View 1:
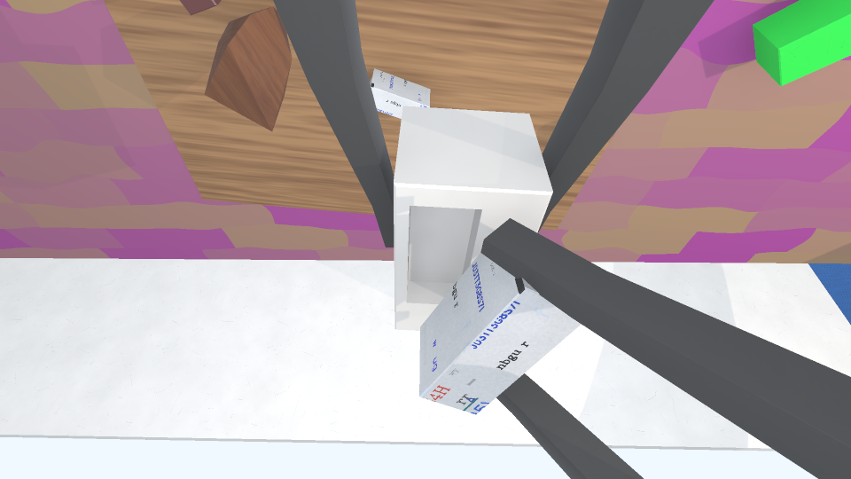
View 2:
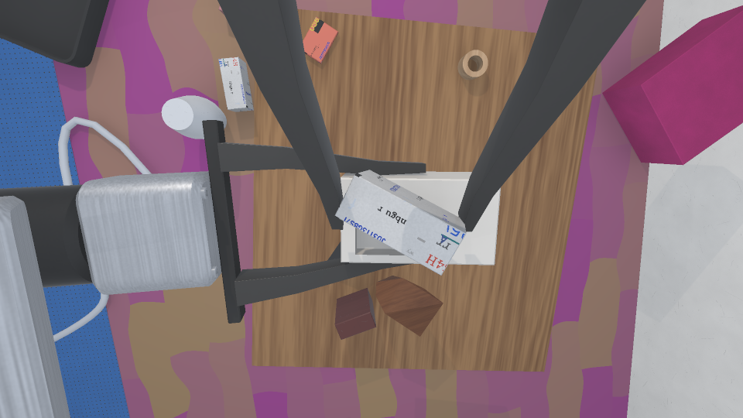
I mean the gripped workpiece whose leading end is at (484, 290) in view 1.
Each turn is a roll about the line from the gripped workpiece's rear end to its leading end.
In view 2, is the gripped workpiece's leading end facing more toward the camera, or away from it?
Away
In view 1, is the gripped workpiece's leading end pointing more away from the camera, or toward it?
Away
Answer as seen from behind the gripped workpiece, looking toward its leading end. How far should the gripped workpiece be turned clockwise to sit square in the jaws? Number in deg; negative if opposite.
-26
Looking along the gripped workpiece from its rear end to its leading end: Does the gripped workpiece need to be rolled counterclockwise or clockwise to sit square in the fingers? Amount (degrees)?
Counterclockwise, 26°
